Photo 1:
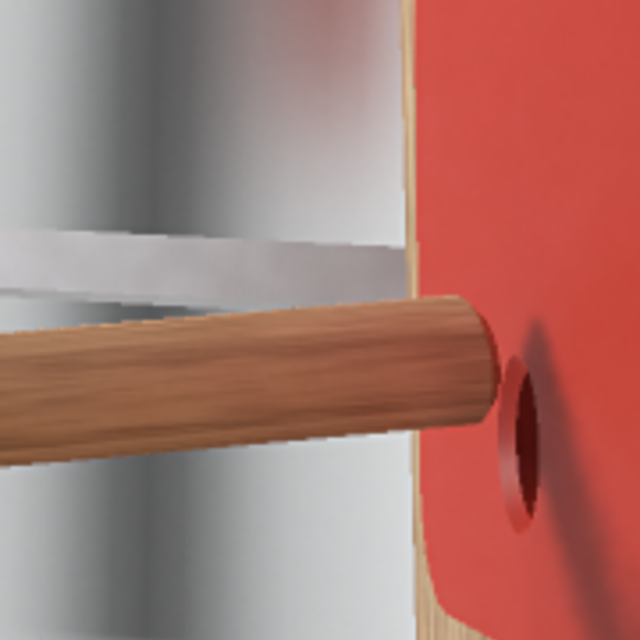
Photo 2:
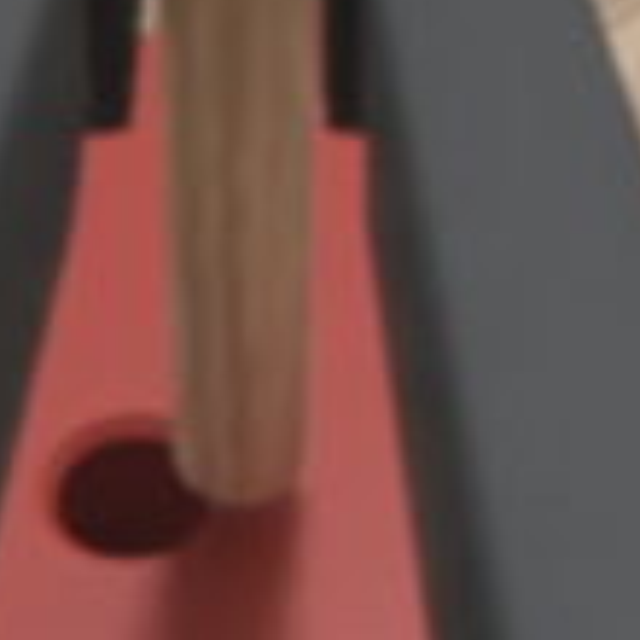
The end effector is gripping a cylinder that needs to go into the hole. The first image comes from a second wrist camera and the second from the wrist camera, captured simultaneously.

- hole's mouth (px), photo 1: (517, 443)
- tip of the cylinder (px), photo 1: (478, 358)
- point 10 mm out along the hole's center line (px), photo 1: (372, 435)
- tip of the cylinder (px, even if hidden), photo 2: (240, 449)
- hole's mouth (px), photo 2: (131, 485)
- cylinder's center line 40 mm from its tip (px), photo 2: (237, 99)
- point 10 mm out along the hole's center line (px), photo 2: (126, 375)
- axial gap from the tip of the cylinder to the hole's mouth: 3.6 mm
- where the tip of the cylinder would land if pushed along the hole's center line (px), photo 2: (241, 487)
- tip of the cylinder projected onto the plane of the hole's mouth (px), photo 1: (531, 361)
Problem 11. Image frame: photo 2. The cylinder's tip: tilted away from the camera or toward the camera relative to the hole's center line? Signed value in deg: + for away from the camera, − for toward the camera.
15
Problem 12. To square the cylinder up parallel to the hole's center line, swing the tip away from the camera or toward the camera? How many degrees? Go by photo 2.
toward, 15 degrees
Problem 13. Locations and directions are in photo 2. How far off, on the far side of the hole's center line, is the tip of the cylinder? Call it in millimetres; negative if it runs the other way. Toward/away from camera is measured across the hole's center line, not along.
-0.8
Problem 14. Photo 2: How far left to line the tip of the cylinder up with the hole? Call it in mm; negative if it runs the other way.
7.3
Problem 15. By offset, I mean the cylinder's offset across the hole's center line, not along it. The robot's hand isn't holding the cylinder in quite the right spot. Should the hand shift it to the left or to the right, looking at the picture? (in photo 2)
It should shift it to the left.
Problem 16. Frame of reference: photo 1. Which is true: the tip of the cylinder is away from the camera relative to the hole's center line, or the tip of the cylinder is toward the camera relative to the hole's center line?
toward
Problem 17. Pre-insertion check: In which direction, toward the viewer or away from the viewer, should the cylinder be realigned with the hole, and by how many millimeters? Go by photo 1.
Away from the viewer, 4.6 mm
